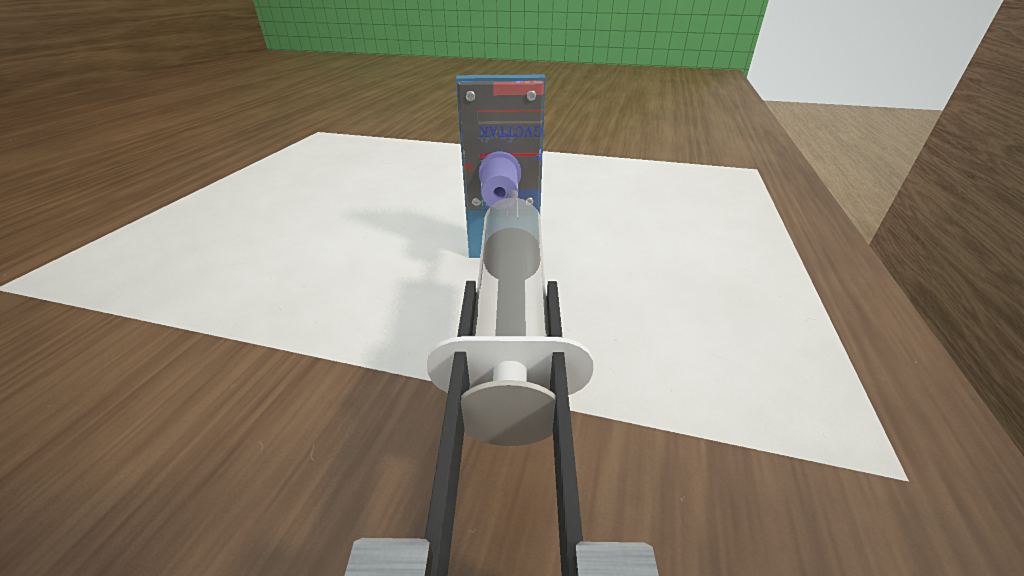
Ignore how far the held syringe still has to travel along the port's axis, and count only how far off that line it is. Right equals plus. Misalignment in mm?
6.2 mm

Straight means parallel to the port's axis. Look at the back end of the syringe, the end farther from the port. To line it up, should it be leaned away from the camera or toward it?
Toward it
